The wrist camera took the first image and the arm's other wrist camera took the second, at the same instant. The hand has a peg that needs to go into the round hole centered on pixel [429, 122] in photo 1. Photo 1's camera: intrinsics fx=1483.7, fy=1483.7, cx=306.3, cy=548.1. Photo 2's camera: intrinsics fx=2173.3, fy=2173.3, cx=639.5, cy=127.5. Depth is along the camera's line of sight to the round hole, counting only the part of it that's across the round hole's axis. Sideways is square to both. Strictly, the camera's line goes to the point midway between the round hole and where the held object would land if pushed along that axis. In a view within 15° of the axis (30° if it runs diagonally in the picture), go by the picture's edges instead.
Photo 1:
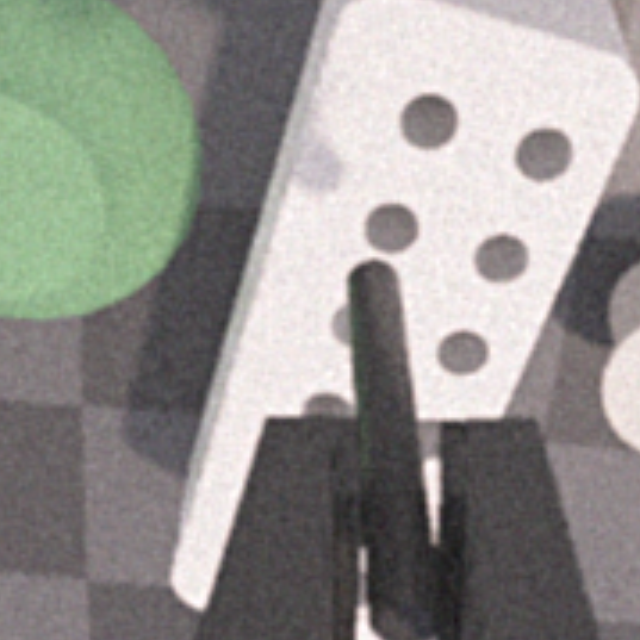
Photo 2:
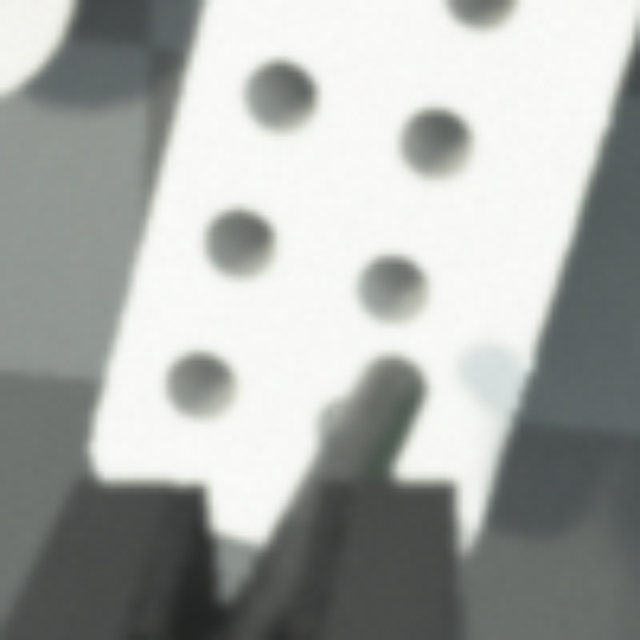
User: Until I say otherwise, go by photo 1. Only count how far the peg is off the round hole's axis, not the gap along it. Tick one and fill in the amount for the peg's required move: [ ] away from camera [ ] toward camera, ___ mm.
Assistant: Toward camera, 13.0 mm
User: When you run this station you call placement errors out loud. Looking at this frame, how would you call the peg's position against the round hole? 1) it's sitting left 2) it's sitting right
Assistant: 1
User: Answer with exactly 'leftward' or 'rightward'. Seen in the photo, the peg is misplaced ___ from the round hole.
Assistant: leftward
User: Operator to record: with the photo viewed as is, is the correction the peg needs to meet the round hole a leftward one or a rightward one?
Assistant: Rightward
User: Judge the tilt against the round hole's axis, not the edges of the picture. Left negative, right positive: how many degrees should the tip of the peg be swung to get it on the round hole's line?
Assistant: 3°
